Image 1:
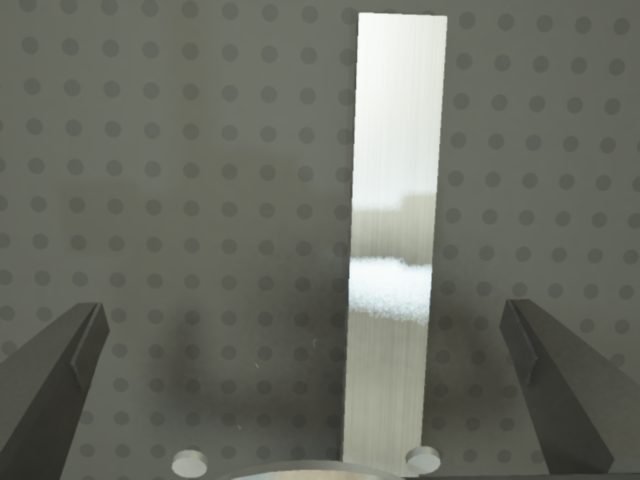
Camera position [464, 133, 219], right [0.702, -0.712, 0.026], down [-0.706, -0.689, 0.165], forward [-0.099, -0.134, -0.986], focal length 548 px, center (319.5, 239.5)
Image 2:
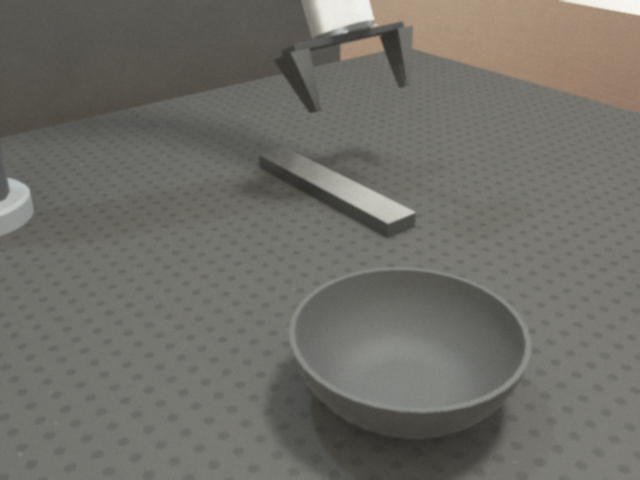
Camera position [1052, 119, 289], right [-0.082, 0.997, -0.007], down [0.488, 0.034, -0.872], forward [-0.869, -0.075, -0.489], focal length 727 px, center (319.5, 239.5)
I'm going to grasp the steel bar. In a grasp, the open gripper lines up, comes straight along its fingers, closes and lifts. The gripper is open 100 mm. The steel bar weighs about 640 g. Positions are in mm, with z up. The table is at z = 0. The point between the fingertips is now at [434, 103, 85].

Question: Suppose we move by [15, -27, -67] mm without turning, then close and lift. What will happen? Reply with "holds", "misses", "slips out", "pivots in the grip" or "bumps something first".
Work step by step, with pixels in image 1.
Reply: Open fingertips: [252, 282] and [516, 280]
Their height above the table: 18 mm
Way in: clear.
Between the pads: nothing. They close 2 mm short of it.
Answer: misses
